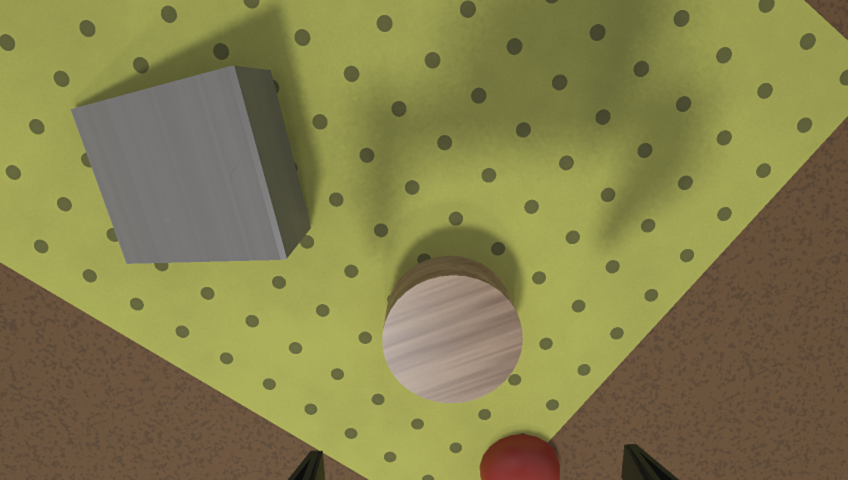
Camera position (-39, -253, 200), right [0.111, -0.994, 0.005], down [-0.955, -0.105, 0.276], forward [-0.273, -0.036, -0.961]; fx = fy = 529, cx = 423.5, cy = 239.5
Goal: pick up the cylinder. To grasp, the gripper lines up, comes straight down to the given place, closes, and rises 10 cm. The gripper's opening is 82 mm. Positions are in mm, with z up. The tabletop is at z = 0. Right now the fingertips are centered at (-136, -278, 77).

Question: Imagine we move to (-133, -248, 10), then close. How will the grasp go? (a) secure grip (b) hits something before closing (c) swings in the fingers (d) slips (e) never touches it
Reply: b
